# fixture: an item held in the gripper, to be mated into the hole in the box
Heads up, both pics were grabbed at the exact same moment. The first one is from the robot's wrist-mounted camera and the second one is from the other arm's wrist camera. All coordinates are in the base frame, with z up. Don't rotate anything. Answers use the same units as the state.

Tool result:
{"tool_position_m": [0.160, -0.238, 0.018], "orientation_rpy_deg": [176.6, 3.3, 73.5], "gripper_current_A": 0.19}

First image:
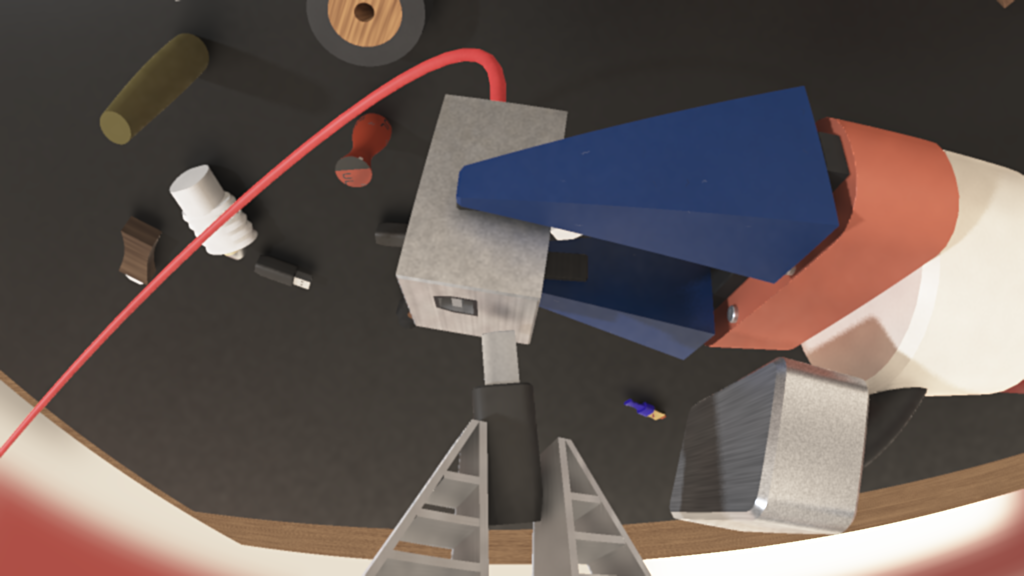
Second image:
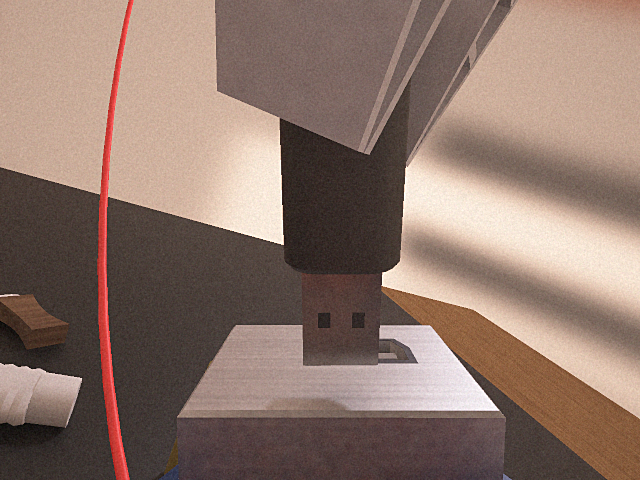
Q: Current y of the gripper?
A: -0.238
